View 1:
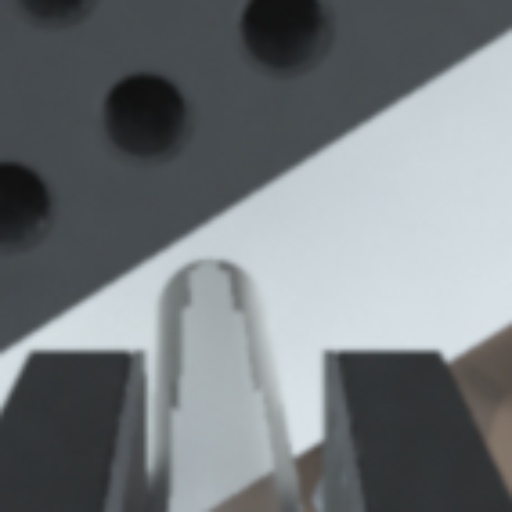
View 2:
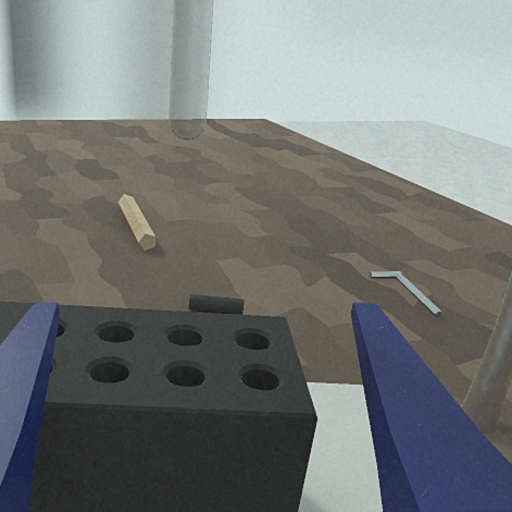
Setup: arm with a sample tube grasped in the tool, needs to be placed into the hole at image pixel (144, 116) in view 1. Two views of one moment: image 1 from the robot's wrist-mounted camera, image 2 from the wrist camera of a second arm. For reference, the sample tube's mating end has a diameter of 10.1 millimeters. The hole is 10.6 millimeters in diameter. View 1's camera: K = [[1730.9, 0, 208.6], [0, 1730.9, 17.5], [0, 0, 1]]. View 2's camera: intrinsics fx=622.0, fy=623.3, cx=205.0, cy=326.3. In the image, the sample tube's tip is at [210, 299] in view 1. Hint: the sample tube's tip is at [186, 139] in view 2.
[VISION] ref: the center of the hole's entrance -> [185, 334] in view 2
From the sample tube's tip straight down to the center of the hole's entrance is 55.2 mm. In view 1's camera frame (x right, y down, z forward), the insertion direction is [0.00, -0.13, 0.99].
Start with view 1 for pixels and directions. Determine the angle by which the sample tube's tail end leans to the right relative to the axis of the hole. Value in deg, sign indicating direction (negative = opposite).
+1.1
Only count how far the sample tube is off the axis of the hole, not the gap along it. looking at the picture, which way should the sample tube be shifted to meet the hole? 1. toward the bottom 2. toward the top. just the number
2
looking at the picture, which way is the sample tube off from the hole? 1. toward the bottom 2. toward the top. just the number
1
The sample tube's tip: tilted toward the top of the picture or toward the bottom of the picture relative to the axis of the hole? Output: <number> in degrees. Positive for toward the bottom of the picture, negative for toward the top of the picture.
+0.5
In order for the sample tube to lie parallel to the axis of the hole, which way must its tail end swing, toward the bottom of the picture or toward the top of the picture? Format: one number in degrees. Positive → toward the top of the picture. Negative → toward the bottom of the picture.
-0.5
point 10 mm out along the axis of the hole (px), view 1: [140, 132]
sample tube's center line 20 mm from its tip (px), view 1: [215, 368]
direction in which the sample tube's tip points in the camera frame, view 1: [-0.02, -0.12, 0.99]
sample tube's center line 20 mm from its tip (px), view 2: [190, 59]
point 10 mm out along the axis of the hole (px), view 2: [187, 305]
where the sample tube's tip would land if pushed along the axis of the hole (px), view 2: [175, 317]
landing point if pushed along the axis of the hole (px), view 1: [211, 171]
